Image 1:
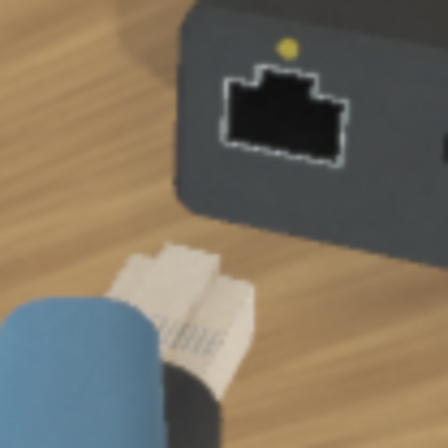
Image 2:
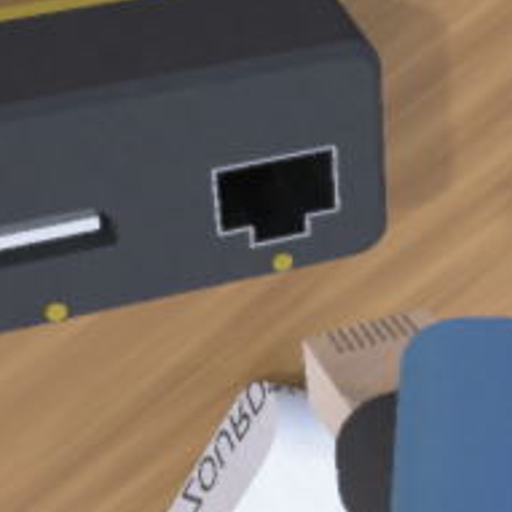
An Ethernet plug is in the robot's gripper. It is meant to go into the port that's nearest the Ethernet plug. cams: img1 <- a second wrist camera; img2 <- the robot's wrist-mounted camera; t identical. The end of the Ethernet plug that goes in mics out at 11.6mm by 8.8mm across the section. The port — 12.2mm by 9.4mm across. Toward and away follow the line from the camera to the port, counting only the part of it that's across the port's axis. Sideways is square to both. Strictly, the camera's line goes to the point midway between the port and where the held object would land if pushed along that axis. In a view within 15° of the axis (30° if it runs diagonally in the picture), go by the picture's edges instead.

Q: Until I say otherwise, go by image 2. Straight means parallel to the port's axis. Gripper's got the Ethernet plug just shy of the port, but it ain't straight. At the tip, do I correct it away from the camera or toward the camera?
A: Toward
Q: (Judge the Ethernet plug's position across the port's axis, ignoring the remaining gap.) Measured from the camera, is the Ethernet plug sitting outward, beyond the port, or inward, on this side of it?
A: Inward
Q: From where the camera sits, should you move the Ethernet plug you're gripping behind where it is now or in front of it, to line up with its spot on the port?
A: Behind
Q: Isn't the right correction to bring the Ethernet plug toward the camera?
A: No
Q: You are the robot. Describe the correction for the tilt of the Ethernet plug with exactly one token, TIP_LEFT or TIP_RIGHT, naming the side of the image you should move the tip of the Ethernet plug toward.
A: TIP_RIGHT
